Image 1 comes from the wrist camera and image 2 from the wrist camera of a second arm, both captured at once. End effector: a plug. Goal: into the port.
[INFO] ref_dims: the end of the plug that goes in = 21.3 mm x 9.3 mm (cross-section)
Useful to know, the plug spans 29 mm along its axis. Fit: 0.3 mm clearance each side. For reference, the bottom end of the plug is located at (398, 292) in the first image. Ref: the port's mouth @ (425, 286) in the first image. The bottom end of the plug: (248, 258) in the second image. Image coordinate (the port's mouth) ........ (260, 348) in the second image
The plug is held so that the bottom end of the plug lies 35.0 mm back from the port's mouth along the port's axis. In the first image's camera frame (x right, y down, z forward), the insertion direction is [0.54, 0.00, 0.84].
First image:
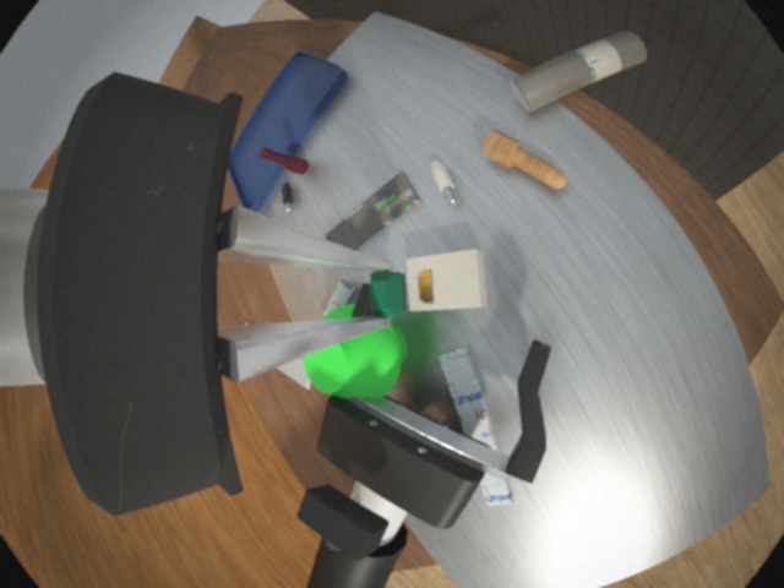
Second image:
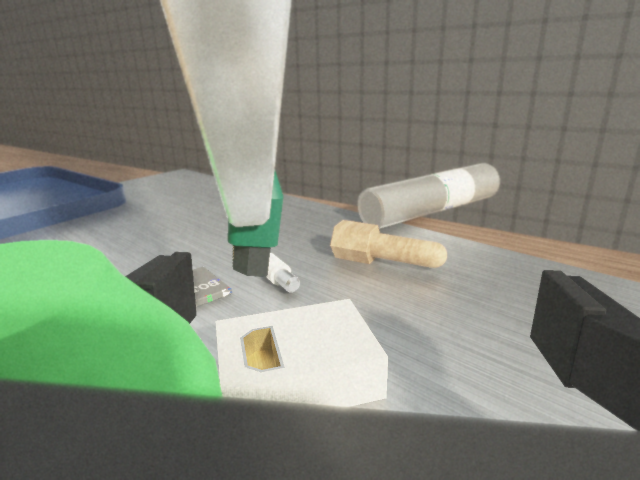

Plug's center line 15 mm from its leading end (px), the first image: (388, 293)
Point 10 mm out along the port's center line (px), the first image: (419, 286)
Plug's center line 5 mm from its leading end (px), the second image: (250, 242)
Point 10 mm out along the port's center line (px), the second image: (257, 323)
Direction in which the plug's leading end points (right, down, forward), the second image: [-0.15, 0.90, 0.40]
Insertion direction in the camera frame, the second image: [0.03, 0.92, 0.38]
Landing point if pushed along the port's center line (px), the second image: (258, 355)
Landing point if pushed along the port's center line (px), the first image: (424, 292)

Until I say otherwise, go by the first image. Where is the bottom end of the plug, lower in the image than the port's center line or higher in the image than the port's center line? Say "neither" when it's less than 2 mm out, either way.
Lower

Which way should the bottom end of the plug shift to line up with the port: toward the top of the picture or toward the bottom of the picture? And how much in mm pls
3.9 mm up

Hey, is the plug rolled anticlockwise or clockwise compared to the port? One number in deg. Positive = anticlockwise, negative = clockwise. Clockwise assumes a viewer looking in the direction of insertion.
-4

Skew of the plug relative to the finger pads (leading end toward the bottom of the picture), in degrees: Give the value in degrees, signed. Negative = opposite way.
-3

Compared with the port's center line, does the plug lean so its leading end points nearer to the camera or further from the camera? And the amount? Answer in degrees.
10° further

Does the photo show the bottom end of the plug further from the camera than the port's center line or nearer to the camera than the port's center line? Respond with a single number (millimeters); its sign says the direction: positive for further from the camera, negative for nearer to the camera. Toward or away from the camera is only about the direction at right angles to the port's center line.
+0.6
